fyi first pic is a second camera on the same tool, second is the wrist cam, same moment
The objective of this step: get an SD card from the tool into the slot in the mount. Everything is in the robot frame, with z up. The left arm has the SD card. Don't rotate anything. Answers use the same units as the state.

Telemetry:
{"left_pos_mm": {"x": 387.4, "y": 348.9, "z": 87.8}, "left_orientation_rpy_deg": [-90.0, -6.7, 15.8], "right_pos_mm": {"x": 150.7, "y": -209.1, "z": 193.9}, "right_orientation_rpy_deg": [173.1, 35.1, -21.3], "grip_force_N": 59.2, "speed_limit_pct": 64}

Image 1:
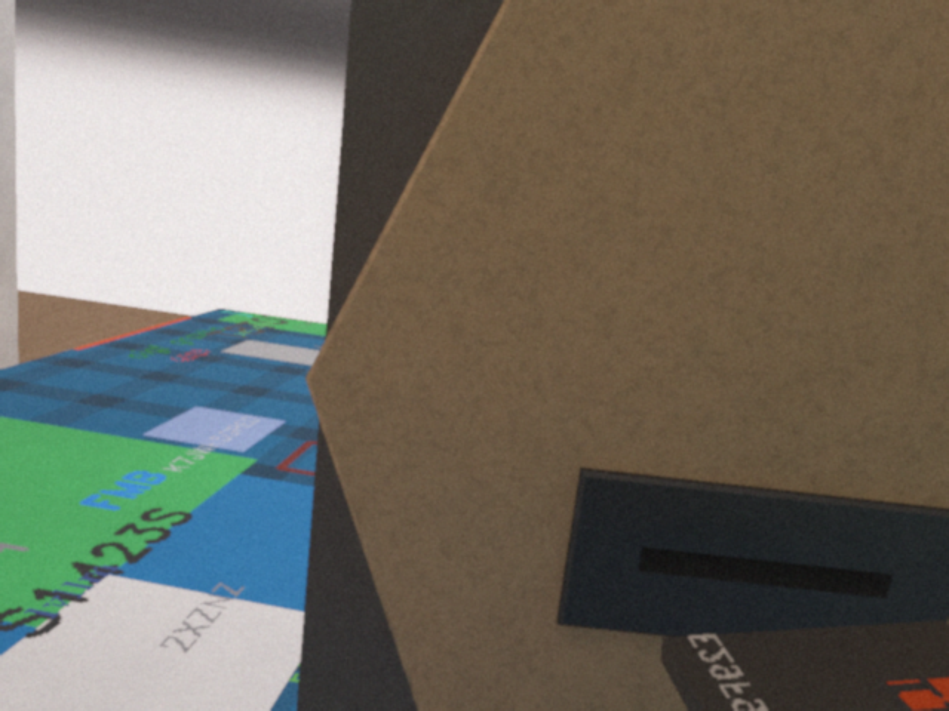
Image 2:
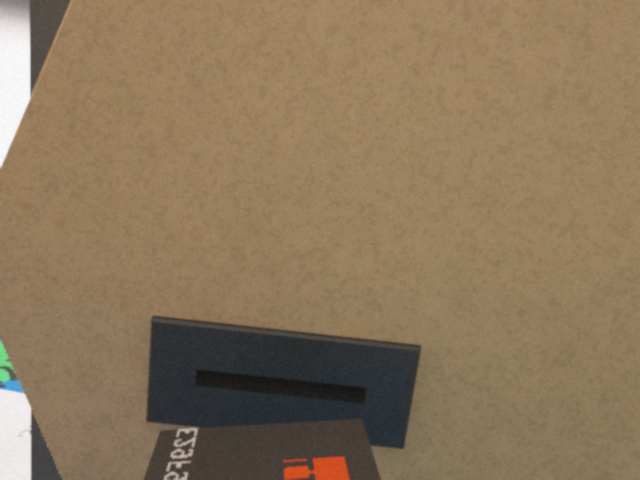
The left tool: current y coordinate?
348.9 mm
